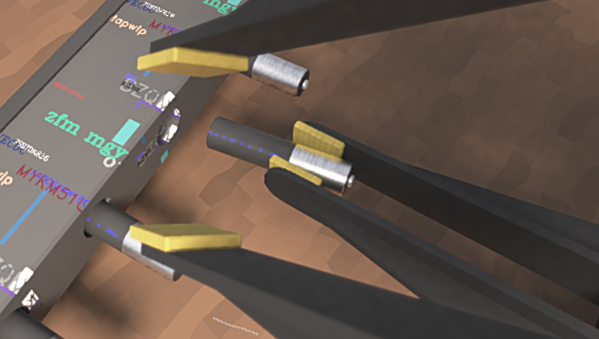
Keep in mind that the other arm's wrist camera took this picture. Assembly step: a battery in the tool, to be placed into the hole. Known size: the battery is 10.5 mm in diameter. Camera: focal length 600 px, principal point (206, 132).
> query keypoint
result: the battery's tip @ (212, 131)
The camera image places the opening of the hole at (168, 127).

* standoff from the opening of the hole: 15.8 mm
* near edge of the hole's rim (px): (161, 124)
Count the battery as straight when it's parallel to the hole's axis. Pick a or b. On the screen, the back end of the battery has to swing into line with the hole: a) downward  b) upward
a
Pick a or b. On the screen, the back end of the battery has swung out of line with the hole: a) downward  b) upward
b
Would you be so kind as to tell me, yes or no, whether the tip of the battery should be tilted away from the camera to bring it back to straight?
Yes
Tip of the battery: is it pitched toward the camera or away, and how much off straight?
Toward, 2.8°
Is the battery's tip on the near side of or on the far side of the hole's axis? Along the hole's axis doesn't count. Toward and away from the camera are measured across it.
near side
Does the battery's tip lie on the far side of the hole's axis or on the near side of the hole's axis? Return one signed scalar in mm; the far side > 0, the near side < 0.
-4.0
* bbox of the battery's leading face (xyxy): [205, 116, 219, 146]
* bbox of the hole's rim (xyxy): [157, 108, 179, 145]
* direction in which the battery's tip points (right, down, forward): [-0.90, -0.32, 0.28]
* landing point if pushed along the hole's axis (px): (171, 111)
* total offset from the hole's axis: 6.3 mm
